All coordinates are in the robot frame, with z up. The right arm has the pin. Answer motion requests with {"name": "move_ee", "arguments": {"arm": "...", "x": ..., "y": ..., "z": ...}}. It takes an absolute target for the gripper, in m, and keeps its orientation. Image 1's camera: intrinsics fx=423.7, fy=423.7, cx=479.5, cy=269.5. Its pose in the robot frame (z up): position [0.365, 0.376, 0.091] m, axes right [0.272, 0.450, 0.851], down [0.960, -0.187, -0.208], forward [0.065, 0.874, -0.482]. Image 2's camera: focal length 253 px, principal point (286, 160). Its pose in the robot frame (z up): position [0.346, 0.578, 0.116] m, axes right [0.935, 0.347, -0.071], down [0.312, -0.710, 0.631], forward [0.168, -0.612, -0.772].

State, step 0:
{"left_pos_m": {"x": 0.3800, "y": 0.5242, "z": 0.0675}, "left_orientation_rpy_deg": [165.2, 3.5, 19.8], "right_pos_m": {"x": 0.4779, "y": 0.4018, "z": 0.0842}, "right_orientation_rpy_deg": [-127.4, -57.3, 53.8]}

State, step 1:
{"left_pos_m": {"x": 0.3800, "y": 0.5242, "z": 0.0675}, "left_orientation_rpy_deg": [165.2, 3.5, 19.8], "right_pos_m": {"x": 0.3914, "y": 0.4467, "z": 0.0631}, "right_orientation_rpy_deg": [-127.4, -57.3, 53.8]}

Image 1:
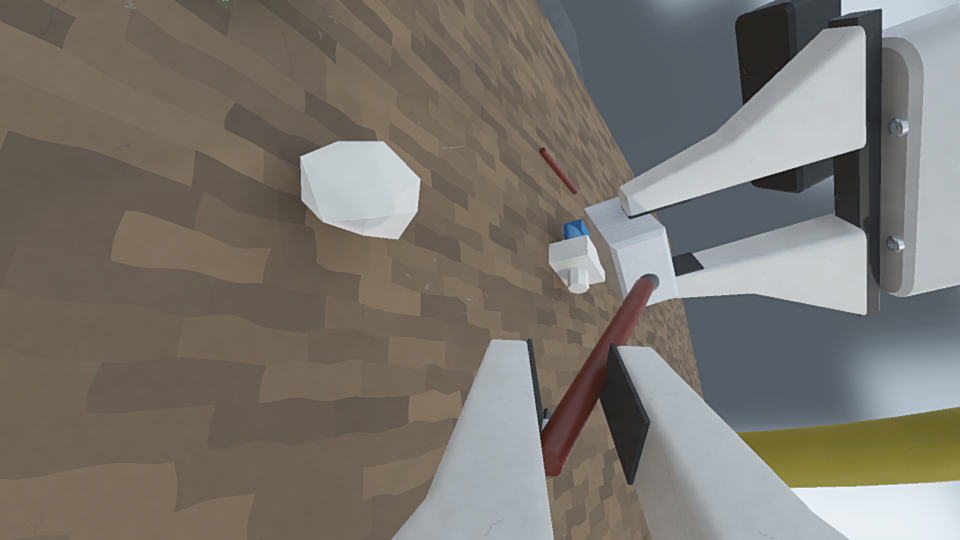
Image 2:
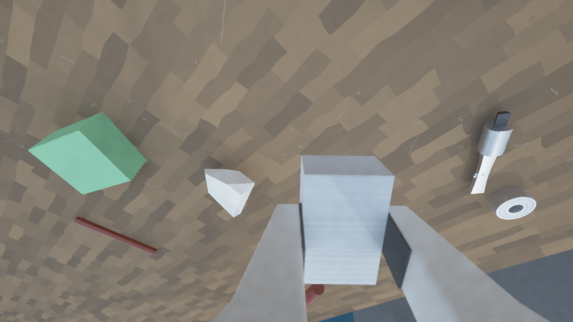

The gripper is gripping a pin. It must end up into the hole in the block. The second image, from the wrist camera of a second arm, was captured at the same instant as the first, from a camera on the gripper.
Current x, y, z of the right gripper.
{"x": 0.3914, "y": 0.4467, "z": 0.0631}
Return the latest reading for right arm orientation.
[-127.4, -57.3, 53.8]
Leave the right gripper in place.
{"name": "move_ee", "arguments": {"arm": "right", "x": 0.3914, "y": 0.4467, "z": 0.0631}}
